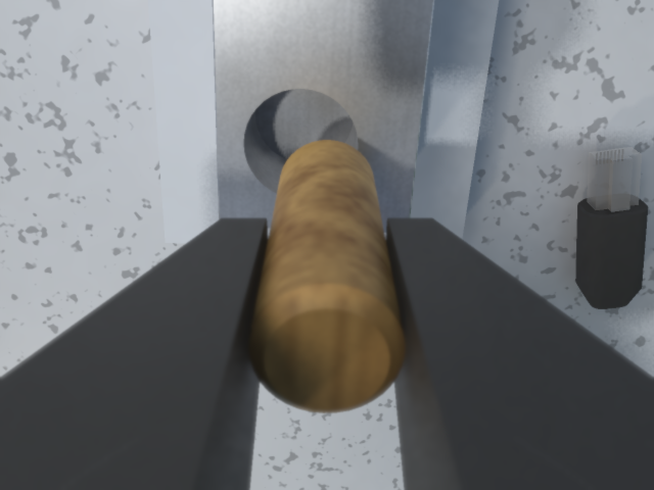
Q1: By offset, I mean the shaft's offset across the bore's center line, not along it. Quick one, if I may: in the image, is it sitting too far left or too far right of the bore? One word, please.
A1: right

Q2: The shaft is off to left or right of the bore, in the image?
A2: Right

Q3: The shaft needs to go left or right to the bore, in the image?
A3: Left

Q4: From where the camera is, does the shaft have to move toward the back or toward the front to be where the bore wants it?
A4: front
